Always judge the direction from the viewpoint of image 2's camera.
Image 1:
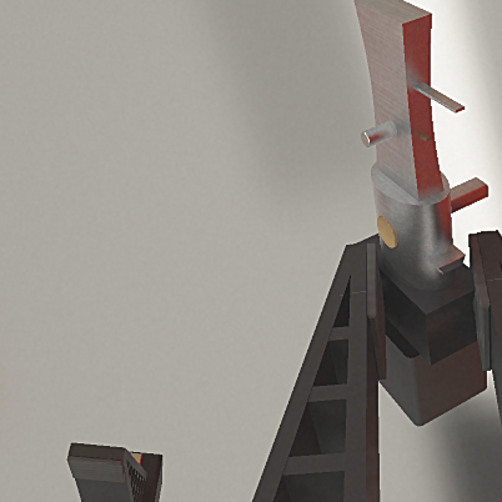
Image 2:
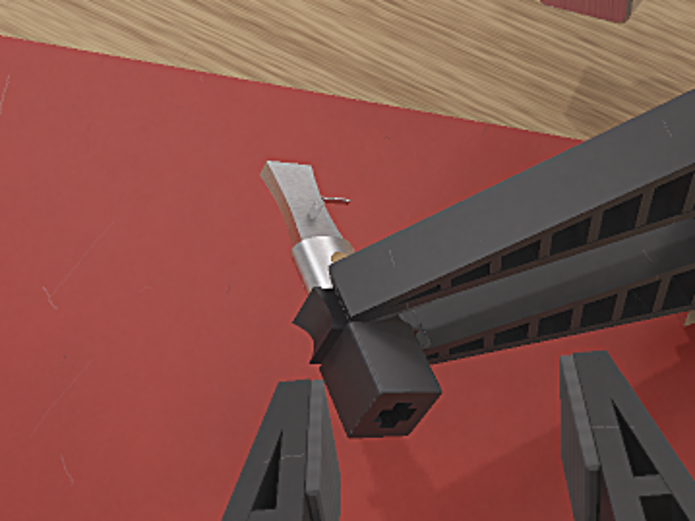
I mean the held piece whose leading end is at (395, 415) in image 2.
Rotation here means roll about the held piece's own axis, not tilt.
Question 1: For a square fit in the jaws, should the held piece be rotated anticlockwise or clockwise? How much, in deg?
30° anticlockwise
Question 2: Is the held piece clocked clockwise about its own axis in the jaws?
yes
